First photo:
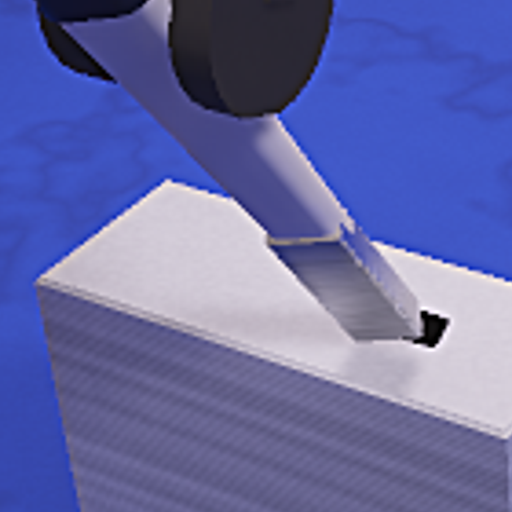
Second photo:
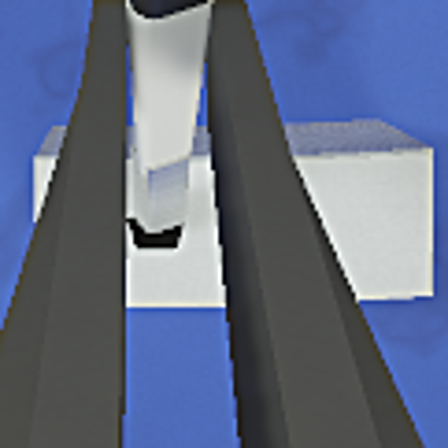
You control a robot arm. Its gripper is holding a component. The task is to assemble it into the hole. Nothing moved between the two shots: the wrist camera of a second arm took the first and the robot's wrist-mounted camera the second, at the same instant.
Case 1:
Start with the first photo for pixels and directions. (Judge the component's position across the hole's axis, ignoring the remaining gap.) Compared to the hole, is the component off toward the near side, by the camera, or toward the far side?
Toward the near side, 2 mm.

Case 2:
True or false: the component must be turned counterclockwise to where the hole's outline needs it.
False

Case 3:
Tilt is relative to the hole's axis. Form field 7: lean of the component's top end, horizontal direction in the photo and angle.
Left, 17.8°

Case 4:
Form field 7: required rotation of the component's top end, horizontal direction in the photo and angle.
Right, 17.8°

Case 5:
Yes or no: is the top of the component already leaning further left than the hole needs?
yes

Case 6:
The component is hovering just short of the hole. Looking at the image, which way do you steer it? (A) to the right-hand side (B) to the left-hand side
A

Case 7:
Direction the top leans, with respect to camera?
Toward the camera.

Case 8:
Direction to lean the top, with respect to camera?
Away from the camera.

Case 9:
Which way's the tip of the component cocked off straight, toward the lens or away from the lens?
Away
